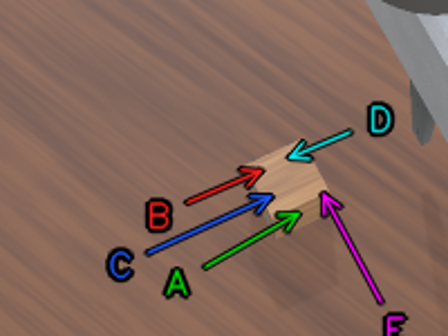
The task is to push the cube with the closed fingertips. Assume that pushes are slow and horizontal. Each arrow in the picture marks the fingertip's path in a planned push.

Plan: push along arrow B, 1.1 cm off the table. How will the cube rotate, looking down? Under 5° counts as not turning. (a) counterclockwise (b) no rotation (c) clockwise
c
